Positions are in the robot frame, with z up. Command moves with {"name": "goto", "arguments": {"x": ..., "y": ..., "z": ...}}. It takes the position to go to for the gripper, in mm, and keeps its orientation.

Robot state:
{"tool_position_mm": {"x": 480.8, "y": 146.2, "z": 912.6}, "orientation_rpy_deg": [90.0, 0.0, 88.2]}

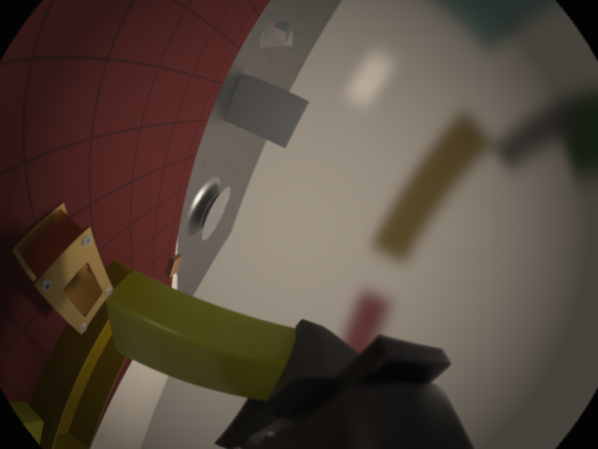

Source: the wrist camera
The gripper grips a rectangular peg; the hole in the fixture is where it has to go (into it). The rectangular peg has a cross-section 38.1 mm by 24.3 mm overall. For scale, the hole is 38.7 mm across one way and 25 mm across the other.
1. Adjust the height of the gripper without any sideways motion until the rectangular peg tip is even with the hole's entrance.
{"name": "goto", "arguments": {"x": 480.8, "y": 146.2, "z": 869.2}}
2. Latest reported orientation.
[90.0, 0.0, 88.2]
